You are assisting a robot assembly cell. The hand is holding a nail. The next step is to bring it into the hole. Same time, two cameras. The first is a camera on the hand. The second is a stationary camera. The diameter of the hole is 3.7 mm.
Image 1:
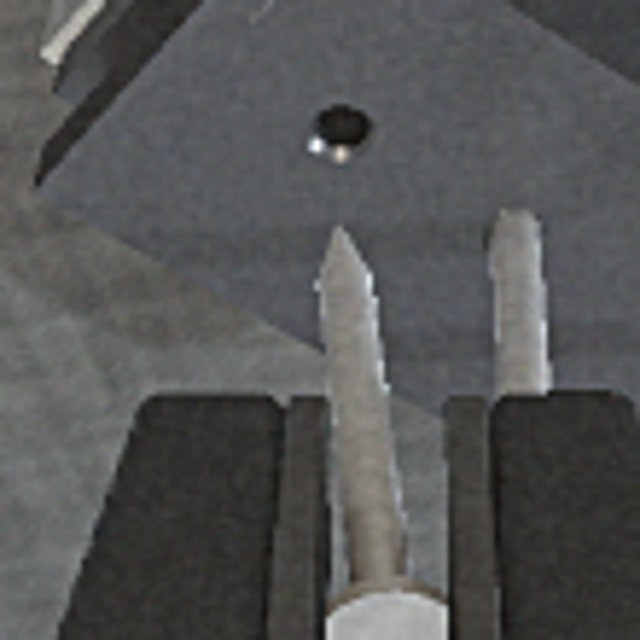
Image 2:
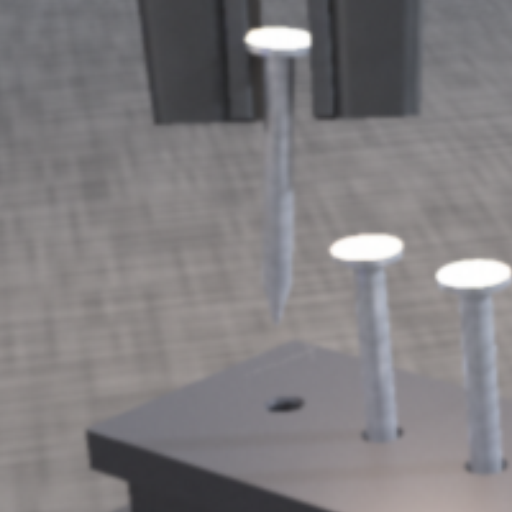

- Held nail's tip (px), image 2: (276, 324)
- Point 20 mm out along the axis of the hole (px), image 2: (267, 234)
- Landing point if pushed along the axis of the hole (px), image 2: (284, 404)
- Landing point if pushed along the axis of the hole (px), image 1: (341, 132)
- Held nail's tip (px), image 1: (338, 227)
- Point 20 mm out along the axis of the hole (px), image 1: (334, 344)
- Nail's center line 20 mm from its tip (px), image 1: (366, 463)
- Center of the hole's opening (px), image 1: (341, 132)
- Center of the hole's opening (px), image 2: (284, 404)
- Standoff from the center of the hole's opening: 9.6 mm

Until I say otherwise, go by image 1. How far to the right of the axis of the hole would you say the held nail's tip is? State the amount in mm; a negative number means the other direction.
0.0
